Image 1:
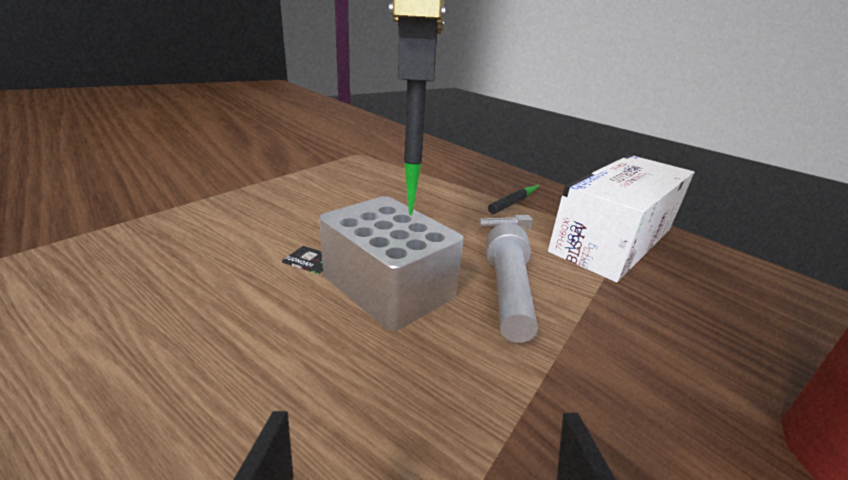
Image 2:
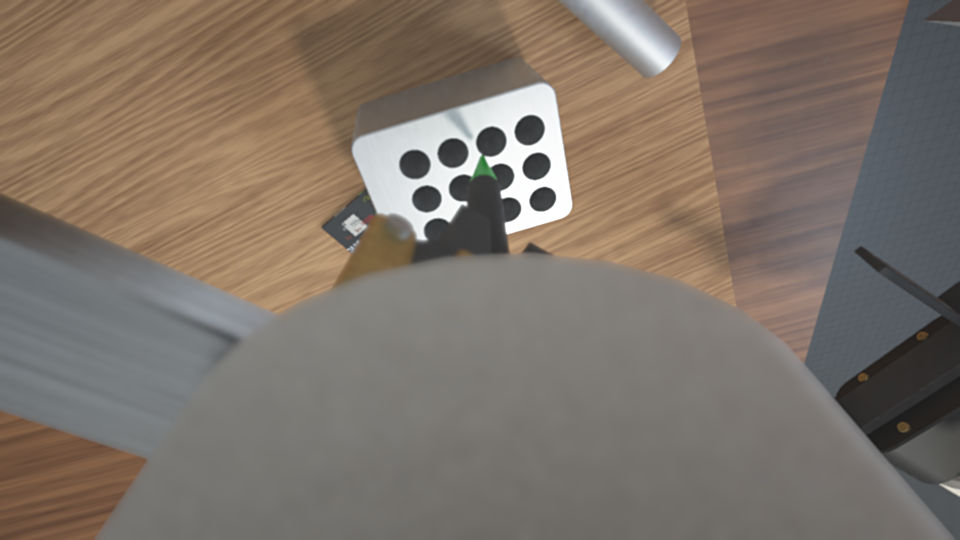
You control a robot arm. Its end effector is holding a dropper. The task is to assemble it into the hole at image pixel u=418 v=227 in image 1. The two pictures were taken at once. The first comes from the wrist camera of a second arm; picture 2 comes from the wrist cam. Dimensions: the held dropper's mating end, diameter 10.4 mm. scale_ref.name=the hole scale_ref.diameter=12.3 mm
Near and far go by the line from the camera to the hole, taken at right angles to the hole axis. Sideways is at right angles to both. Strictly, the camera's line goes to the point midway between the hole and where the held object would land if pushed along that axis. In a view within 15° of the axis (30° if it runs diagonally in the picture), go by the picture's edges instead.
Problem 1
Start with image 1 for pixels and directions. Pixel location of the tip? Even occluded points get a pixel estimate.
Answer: [410, 215]
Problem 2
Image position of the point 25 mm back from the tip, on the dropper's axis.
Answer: [412, 175]
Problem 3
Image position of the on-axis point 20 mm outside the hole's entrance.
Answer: [420, 198]
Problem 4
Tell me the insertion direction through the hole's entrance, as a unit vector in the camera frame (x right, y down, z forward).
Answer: [-0.07, 0.87, 0.49]
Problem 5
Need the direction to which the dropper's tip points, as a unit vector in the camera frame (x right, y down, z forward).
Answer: [-0.06, 0.93, 0.35]
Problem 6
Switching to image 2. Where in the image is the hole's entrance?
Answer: [491, 142]
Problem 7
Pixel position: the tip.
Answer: [482, 157]
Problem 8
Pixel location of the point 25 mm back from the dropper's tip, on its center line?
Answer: [483, 181]
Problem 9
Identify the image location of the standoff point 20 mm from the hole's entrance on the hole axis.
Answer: [501, 161]
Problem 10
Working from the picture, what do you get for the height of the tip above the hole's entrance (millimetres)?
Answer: 7.2
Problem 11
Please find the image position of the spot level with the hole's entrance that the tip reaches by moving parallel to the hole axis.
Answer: [479, 150]
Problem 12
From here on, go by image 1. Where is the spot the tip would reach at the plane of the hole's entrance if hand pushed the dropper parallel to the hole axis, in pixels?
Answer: [409, 225]
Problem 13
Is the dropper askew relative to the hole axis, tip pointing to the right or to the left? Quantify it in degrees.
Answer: 1° right
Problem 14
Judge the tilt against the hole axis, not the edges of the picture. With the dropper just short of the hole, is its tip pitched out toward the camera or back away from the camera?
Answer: Out toward the camera
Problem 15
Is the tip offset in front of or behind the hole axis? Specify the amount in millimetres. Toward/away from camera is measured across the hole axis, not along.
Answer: 2.4 mm behind
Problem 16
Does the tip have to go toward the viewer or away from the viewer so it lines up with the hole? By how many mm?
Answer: 2.4 mm toward
